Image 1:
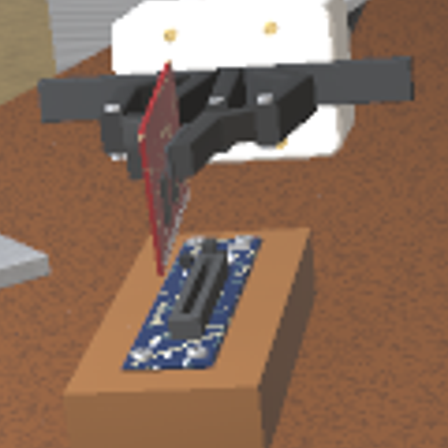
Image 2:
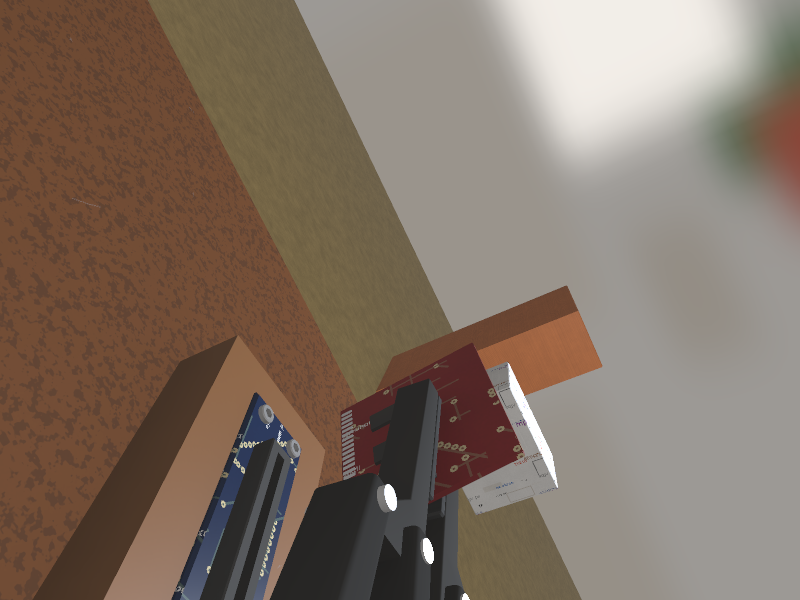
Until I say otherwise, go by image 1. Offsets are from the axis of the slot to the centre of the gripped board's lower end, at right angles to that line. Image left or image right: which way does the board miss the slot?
Image left
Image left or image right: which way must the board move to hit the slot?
Image right
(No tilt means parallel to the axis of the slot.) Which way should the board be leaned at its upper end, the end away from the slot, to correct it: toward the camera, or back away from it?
Back away from it
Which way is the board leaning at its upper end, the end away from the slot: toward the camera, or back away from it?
Toward the camera
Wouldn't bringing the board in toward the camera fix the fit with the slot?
No
